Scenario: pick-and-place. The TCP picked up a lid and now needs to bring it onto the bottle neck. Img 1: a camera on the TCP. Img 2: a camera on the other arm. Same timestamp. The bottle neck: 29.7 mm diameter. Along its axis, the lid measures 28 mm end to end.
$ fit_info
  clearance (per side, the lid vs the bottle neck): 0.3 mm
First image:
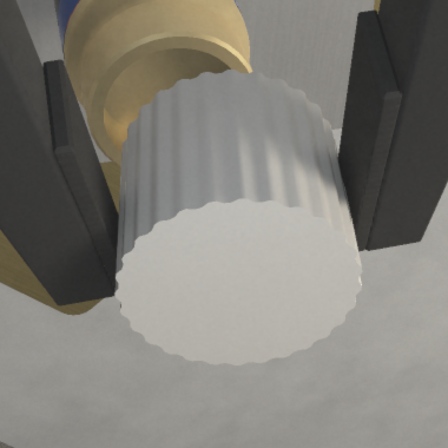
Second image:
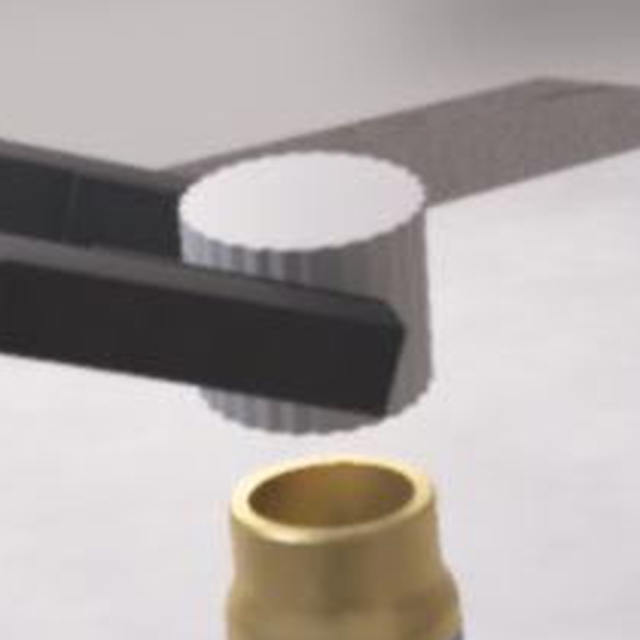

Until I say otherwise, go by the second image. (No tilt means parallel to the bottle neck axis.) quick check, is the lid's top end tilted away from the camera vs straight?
no

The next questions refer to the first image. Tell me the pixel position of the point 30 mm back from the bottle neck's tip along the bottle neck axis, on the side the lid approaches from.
[211, 230]

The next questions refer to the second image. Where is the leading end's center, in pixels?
[314, 375]

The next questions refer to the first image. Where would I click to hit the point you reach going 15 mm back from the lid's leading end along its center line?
[235, 227]

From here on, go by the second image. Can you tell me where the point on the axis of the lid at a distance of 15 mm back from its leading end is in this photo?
[307, 280]

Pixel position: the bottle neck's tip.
[330, 493]

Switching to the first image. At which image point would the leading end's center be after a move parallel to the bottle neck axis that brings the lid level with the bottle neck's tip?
[210, 106]

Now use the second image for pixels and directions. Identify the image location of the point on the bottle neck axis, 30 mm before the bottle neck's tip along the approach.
[311, 289]

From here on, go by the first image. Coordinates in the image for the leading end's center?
[229, 162]

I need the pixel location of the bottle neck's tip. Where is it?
[175, 112]

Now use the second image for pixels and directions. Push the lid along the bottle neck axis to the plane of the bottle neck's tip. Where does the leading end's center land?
[324, 477]

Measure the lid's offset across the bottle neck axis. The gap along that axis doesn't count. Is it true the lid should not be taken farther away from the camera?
Yes

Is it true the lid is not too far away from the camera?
No

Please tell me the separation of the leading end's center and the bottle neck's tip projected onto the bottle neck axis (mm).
16

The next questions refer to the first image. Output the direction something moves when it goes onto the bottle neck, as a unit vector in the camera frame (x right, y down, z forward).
[-0.25, -0.74, 0.63]

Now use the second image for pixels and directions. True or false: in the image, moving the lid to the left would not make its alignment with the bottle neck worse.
False

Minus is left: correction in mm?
1 mm
